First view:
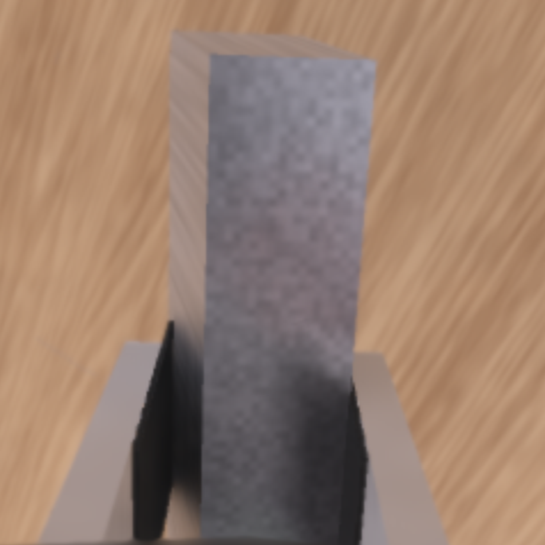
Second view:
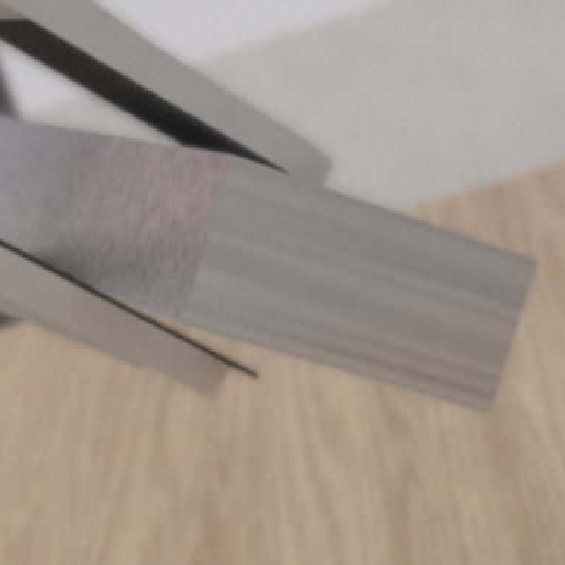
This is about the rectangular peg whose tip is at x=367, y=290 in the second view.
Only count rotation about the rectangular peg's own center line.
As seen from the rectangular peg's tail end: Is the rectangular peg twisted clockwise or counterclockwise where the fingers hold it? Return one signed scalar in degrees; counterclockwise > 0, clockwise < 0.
-10.7

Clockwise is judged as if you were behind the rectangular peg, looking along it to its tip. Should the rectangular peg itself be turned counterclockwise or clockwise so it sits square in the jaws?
Counterclockwise

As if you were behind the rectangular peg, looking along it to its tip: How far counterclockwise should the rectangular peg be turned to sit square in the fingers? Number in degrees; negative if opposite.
+10.7
